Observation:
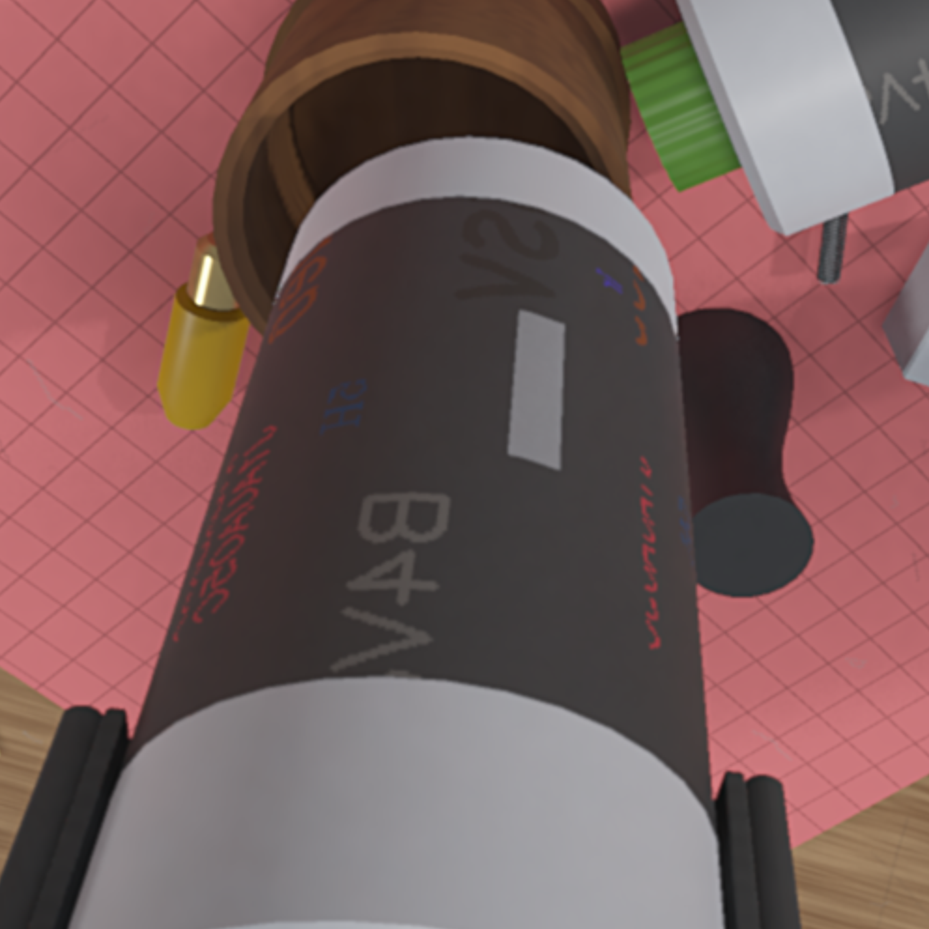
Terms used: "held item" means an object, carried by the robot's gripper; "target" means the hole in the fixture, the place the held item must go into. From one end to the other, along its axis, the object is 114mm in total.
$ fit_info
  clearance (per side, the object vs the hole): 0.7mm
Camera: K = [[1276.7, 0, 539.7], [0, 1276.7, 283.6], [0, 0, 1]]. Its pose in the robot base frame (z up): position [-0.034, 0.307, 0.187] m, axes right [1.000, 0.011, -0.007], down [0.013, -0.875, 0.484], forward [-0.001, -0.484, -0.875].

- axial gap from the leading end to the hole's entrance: 15.0 mm
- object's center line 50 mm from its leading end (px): [447, 581]
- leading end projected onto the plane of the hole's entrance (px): [486, 246]
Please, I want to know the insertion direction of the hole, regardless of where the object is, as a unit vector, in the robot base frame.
[0.00, 0.00, -1.00]
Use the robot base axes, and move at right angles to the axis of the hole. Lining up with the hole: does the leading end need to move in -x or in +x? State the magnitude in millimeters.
-x, 9.2 mm
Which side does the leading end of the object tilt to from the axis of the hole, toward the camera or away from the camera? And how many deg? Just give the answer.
toward, 8°
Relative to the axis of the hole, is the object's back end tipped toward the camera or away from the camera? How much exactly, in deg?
away, 8°
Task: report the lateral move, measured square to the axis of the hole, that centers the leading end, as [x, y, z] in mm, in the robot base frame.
[-9.2, 1.4, 0.0]
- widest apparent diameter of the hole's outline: 368 px
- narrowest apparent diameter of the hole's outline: 324 px
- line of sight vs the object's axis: 38°
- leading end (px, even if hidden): [481, 295]
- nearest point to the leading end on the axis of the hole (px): [414, 286]
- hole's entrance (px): [423, 237]
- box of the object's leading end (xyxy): [305, 145, 657, 423]
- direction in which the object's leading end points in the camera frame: [0.04, -0.60, 0.80]
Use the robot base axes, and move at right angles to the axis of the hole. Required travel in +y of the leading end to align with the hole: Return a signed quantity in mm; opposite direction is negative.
1.4
